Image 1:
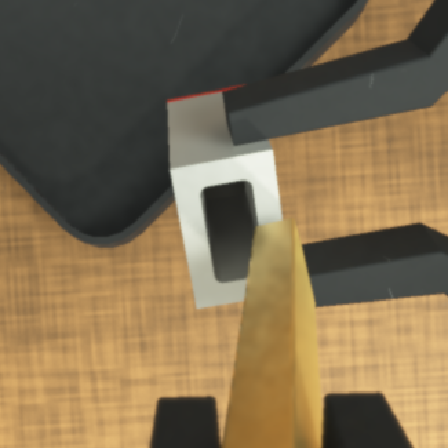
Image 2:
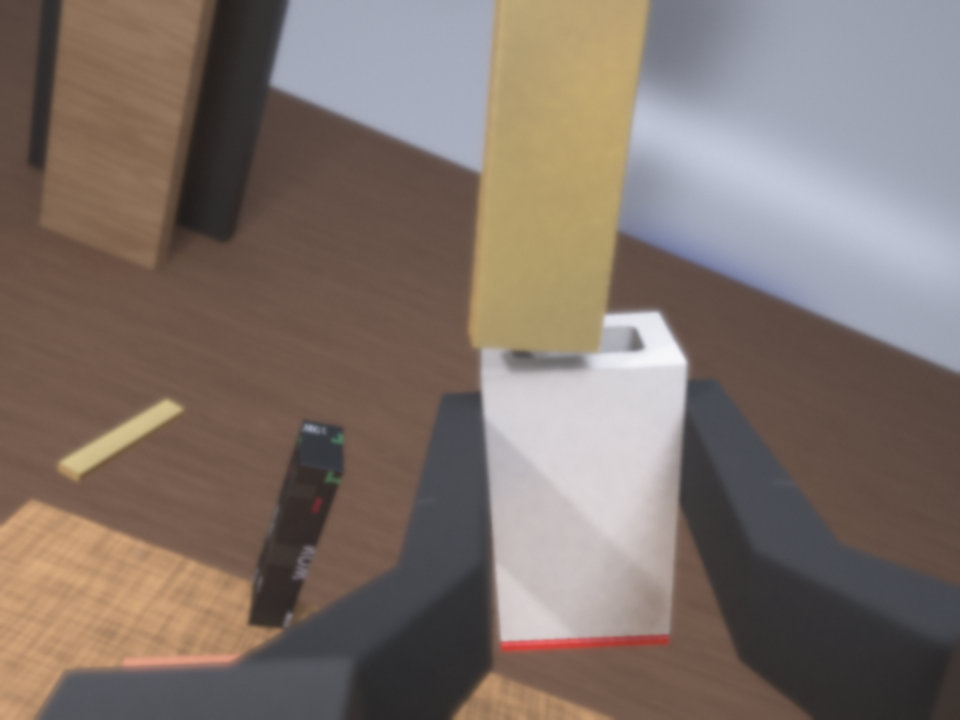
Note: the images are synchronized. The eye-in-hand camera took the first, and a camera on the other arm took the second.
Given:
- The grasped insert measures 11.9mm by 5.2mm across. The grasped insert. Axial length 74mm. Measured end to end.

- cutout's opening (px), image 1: (233, 232)
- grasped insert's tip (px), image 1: (284, 266)
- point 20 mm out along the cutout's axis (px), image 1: (245, 296)
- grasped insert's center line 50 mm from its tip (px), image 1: (280, 426)
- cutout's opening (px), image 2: (576, 341)
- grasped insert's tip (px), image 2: (532, 341)
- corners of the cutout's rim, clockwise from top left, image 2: (510, 331), (635, 324), (648, 351), (512, 359)
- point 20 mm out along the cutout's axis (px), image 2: (574, 142)
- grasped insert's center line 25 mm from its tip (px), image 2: (564, 56)
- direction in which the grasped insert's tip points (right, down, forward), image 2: [-0.08, 0.93, 0.35]
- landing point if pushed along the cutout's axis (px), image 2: (534, 368)
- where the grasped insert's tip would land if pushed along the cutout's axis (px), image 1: (282, 257)

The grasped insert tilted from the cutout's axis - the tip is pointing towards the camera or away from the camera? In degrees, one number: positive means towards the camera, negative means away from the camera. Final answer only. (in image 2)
+6

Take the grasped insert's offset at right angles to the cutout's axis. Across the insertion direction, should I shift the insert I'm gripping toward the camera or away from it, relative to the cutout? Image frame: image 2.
I should shift it away from the camera.

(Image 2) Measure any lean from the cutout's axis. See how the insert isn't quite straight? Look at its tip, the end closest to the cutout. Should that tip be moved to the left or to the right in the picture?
Right

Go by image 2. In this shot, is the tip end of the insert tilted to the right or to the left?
It's tilted to the left.

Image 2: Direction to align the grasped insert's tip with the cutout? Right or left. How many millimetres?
right, 4.2 mm

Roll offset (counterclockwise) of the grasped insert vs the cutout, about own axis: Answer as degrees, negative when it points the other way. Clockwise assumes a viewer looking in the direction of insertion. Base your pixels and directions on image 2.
+5
